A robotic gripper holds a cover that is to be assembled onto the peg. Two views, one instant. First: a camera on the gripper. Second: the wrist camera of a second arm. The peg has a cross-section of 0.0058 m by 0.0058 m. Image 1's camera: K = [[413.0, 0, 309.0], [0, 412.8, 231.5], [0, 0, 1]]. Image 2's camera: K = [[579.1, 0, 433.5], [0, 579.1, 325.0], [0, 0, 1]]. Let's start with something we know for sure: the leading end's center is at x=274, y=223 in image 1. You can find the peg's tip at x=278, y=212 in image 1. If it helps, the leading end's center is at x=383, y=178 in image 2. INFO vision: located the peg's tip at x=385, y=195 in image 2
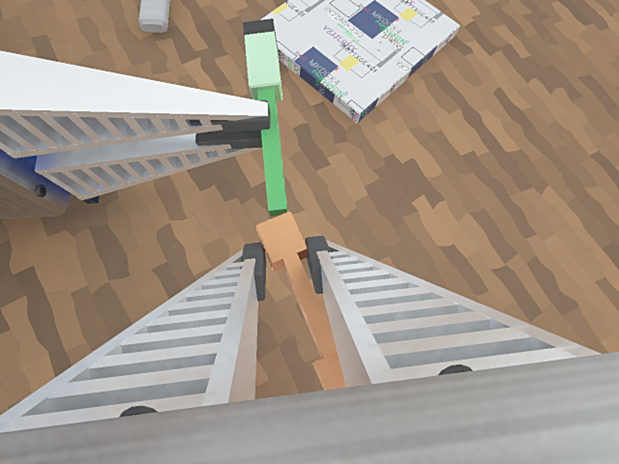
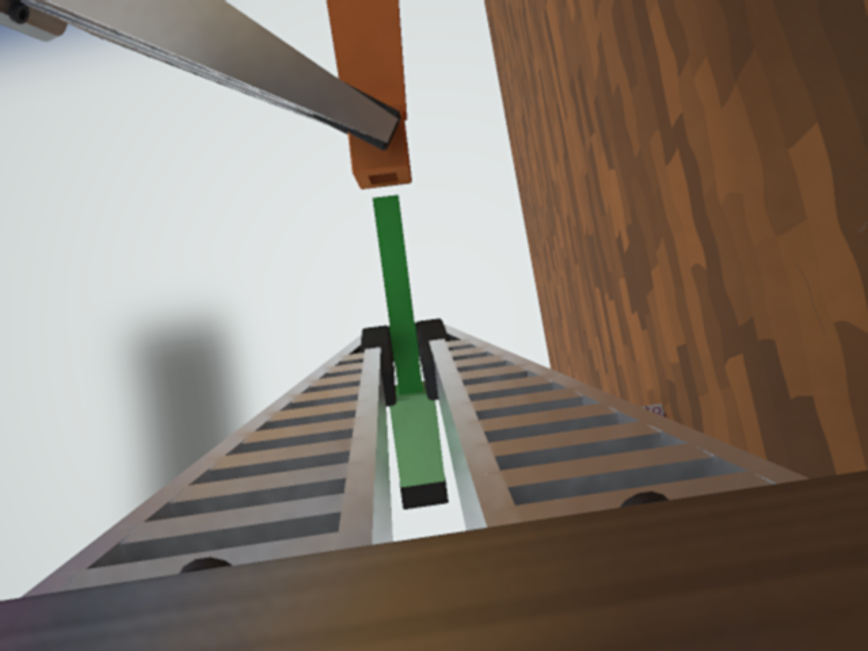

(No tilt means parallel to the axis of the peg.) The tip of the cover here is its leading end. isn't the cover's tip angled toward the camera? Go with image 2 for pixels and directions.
yes
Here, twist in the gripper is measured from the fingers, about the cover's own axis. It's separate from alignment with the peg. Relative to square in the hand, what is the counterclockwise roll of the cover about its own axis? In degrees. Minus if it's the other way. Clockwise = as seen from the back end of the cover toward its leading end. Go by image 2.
0
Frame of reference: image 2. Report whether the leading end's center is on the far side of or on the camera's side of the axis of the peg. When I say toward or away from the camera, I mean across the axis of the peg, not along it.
Camera's side
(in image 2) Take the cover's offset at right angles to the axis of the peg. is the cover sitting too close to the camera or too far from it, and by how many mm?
too close to the camera, 2 mm
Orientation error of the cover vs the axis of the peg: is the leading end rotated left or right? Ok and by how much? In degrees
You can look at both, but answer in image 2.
1 degree left
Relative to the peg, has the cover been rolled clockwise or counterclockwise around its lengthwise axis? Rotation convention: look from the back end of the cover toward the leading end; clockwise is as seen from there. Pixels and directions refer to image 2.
Clockwise
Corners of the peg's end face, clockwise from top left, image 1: x=268, y=210, x=286, y=208, x=288, y=214, x=270, y=216
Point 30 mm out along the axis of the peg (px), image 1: x=287, y=304
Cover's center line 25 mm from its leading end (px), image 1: x=304, y=294
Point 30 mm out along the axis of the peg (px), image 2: x=366, y=49
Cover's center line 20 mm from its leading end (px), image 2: x=373, y=89
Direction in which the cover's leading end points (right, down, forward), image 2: [0.12, 0.99, -0.07]
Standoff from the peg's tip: 4 mm
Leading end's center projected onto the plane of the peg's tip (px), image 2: x=385, y=195
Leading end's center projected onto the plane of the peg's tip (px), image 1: x=273, y=213
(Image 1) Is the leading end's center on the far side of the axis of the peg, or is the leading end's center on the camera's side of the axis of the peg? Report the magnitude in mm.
0 mm
